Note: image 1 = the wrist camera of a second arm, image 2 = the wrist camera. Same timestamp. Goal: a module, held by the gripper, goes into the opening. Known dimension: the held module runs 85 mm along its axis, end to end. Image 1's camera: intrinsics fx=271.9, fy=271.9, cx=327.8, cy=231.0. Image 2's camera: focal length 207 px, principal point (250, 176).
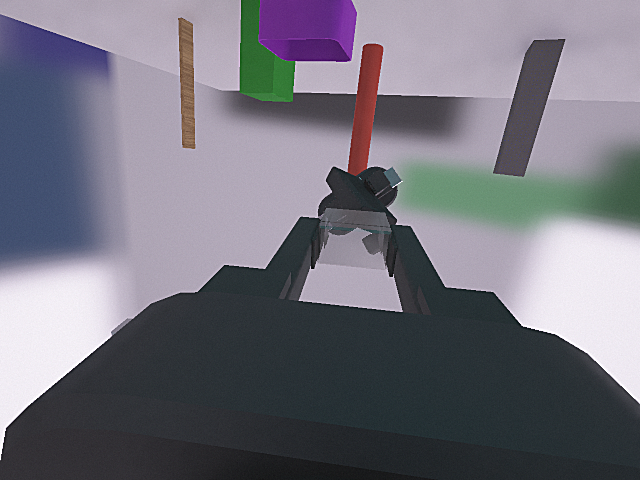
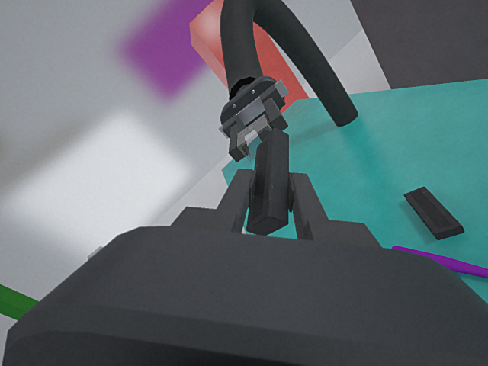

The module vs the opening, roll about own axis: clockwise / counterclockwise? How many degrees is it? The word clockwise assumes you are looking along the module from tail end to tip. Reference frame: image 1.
Counterclockwise, 24°
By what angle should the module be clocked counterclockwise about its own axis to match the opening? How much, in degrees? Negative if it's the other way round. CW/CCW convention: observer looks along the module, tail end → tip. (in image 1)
-24
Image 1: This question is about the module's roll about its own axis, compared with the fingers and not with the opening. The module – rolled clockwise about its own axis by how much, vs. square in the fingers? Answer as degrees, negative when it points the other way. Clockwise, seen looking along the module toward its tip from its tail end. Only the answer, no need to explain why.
30
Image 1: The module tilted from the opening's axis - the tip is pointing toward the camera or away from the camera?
Away
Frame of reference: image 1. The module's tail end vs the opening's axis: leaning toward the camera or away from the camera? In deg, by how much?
Toward, 14°
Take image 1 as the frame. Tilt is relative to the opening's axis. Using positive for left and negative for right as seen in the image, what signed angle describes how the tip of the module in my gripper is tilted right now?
-17°
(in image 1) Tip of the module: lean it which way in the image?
Left
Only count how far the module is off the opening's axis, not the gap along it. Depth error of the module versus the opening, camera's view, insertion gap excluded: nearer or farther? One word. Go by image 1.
farther
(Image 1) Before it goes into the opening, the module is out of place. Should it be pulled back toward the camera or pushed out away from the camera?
Pulled back
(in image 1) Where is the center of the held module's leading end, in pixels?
(375, 222)
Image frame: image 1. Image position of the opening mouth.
(353, 226)
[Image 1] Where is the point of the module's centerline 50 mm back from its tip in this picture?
(353, 194)
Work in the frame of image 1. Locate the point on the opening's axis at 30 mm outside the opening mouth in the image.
(354, 213)
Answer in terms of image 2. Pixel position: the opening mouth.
(258, 144)
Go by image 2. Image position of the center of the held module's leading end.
(272, 141)
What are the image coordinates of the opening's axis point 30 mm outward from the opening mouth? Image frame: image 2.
(261, 158)
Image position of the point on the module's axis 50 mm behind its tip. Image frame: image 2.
(269, 186)
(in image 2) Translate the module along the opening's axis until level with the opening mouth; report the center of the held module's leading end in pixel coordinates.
(270, 135)
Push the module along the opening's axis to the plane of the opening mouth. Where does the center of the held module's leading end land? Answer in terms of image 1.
(376, 230)
